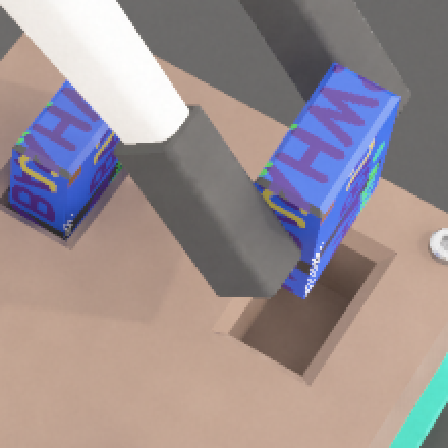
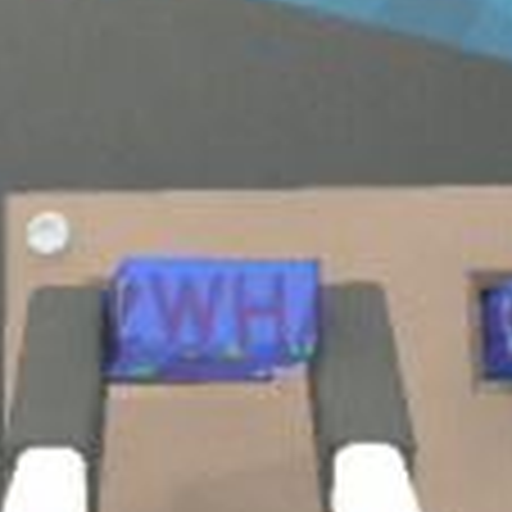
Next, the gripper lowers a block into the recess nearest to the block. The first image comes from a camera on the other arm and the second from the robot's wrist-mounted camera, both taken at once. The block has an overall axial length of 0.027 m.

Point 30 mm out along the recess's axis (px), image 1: (340, 177)
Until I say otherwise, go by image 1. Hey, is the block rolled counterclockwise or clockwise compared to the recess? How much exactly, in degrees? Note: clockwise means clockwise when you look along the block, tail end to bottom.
0°
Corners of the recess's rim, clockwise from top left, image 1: (306, 215), (379, 256), (304, 370), (229, 327)
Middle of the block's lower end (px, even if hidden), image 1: (309, 227)
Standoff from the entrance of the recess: 16.6 mm
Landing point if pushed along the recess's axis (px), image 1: (291, 288)
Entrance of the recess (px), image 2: (184, 335)
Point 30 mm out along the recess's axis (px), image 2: (180, 304)
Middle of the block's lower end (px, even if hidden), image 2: (188, 335)
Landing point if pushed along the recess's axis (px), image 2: (190, 350)
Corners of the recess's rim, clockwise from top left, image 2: (98, 290), (270, 288), (272, 381), (98, 384)
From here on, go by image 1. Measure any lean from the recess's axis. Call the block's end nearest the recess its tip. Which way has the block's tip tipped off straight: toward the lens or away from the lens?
Away from the lens, by 8°.
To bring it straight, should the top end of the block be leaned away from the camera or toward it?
Lean it 8 degrees away from the camera.
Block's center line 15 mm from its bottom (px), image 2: (206, 319)
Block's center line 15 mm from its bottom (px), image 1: (319, 179)
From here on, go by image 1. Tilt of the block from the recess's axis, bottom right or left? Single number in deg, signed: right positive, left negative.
2
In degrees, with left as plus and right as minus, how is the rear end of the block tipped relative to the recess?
+2°
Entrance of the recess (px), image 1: (305, 291)
